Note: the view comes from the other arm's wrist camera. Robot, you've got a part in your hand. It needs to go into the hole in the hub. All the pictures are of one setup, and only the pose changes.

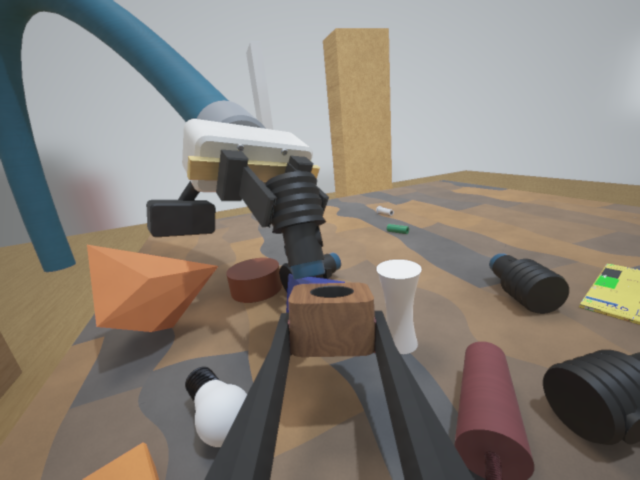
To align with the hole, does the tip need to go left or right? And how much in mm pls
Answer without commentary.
Right, 12.3 mm
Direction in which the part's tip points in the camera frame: [0.21, 0.97, -0.10]

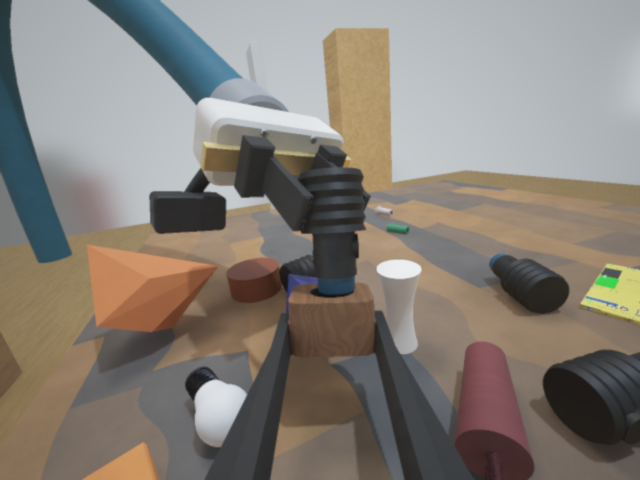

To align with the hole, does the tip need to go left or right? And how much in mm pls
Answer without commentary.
Left, 2.5 mm
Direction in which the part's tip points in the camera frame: [0.06, 1.00, 0.07]

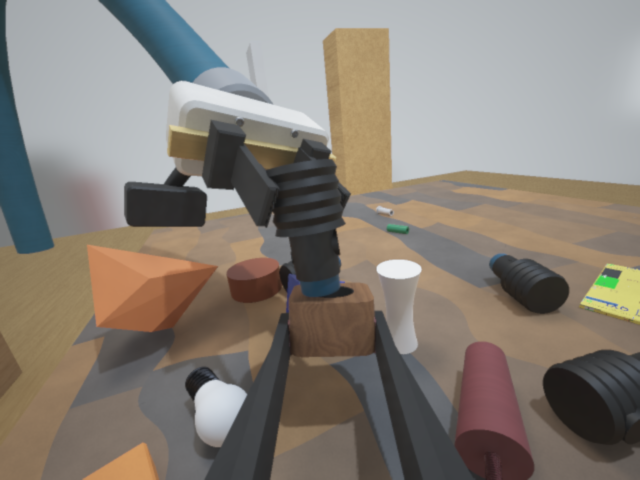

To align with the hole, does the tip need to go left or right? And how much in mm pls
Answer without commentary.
Right, 5.4 mm
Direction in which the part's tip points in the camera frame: [0.17, 0.97, 0.18]
